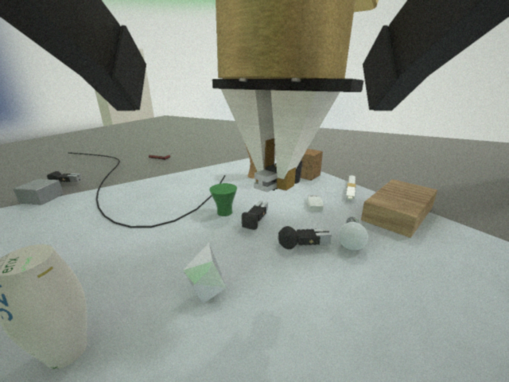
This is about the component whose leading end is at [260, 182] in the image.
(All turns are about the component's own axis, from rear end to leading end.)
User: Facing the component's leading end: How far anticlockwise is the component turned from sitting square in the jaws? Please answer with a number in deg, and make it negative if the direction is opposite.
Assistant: -2
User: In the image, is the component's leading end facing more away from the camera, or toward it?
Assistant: Toward
